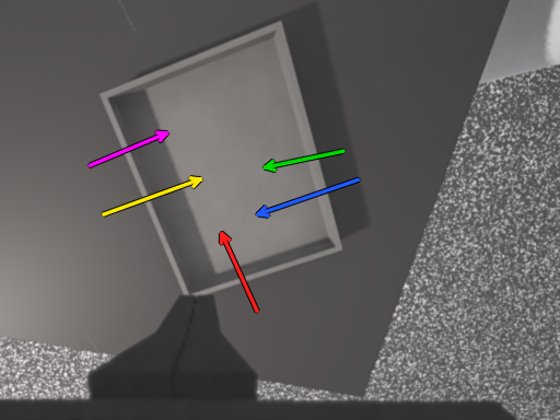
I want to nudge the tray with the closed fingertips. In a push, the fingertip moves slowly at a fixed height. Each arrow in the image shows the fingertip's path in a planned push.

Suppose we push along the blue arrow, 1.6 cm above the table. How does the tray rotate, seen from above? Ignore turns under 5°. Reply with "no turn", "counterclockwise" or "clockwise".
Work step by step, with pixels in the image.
The push goes from [358, 179] to [258, 214].
In the image, it goes mostly left.
The center of mass is at [228, 175].
The push's line passes below the center of mass.
Pushing left, below the center of mass, turns it clockwise.
Answer: clockwise
